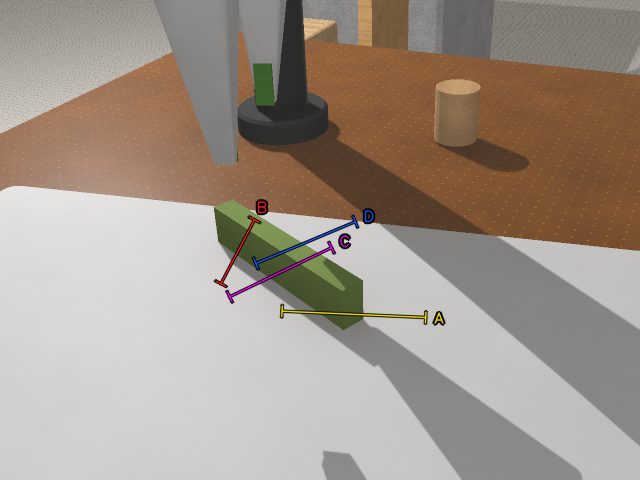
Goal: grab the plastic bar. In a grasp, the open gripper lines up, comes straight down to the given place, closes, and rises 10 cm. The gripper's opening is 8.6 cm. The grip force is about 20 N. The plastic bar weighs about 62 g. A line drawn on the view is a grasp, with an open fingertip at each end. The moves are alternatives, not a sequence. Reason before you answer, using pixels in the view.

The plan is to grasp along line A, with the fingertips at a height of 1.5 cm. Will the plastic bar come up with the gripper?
Open fingertips: [282, 311] and [425, 317]
Way in: clear.
The fingers overlap it by 1.5 cm from their tips.
They only catch its edge, so the first finger pushes it aside.
Answer: No

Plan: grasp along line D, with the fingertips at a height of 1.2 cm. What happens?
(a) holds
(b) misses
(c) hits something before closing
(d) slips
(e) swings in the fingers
Open fingertips: [255, 263] and [355, 221]
Way in: clear.
The fingers overlap it by 1.7 cm from their tips.
Width at the pads: 1.9 cm
Once gripped, the pads press on it head-on.
Weight: about 62 g
Center of mass: [283, 259], 1.1 cm horizontally from the middle of where it's gripped
The pads can hold that.
Answer: a
